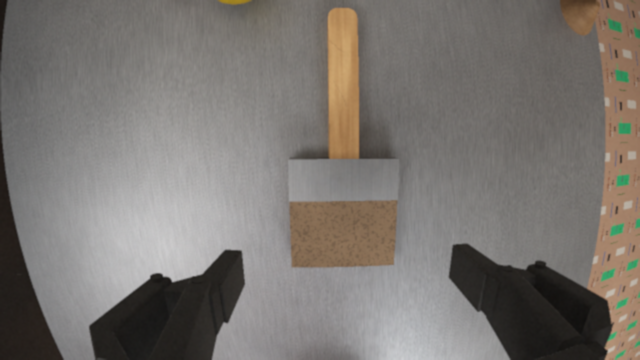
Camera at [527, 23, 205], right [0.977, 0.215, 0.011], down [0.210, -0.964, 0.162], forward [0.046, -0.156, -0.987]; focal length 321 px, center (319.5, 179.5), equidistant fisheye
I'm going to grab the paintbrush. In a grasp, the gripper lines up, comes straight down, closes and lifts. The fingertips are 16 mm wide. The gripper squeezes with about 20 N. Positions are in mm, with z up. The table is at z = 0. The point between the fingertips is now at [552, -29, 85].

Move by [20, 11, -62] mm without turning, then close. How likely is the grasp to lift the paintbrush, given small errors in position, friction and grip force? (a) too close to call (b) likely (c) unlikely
c

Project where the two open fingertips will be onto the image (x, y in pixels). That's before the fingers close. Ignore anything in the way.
[302, 213] and [444, 210]

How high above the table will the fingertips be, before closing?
23 mm

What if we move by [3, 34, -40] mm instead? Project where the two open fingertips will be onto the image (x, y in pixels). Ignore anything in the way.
[277, 174] and [444, 172]

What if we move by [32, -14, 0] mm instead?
[312, 309] and [496, 294]

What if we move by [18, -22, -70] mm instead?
[288, 257] and [422, 253]

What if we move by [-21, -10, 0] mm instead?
[194, 275] and [399, 275]

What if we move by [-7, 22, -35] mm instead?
[251, 195] and [424, 192]

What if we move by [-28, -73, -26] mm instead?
[192, 342] and [342, 348]
